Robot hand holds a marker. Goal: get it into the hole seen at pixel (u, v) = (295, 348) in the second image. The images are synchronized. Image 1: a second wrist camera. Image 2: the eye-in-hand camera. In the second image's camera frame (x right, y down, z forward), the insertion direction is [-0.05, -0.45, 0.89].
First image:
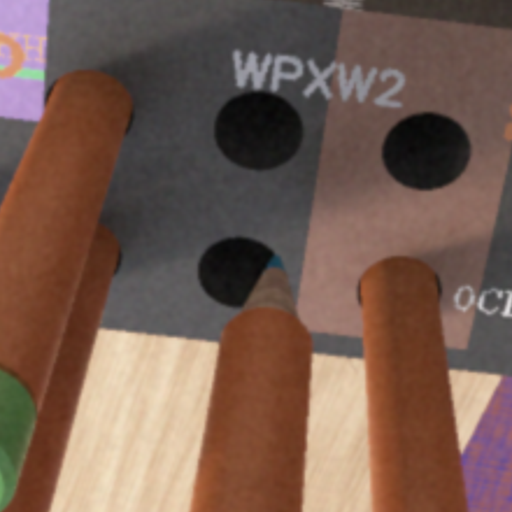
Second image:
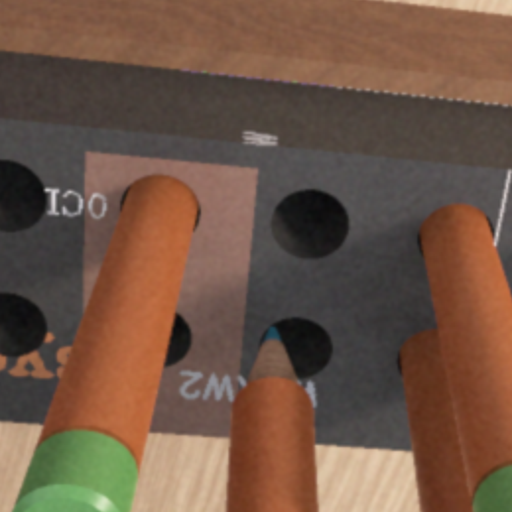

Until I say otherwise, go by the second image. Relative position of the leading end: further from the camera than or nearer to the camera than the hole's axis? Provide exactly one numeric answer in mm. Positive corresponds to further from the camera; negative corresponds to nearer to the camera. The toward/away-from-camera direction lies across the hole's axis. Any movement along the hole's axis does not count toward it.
-13.7
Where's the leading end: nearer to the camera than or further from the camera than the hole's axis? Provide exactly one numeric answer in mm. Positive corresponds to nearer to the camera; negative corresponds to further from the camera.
+13.7
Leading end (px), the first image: (277, 258)
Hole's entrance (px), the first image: (258, 131)
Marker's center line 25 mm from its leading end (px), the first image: (265, 358)
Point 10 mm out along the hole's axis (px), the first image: (255, 162)
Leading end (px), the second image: (272, 330)
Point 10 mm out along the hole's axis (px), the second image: (294, 378)
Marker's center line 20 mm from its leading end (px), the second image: (272, 400)
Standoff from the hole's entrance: 15.0 mm
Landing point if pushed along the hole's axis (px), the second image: (275, 286)
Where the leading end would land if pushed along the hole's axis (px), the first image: (280, 207)
